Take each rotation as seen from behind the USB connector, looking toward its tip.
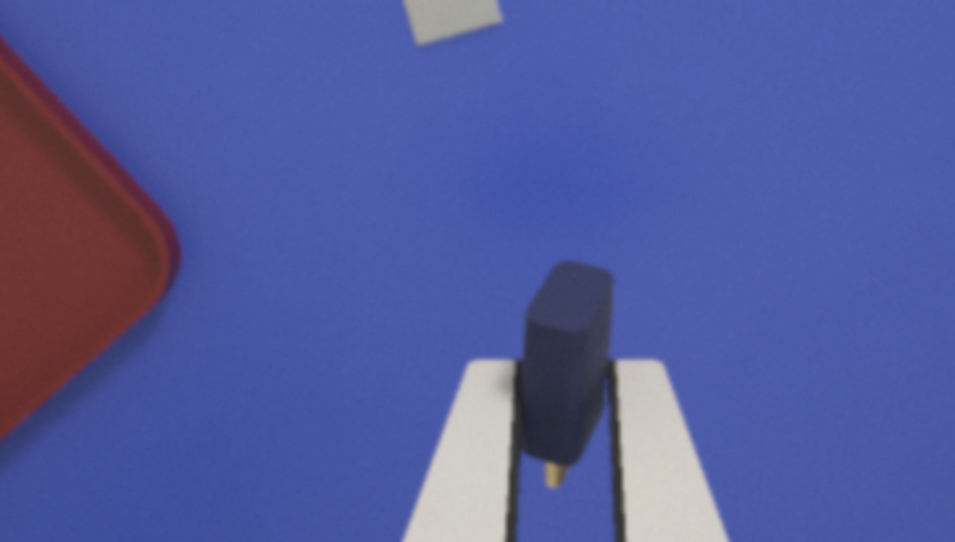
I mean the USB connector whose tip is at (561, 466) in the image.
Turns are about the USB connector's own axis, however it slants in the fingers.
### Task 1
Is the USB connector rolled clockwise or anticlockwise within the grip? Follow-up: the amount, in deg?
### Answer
clockwise, 20 deg
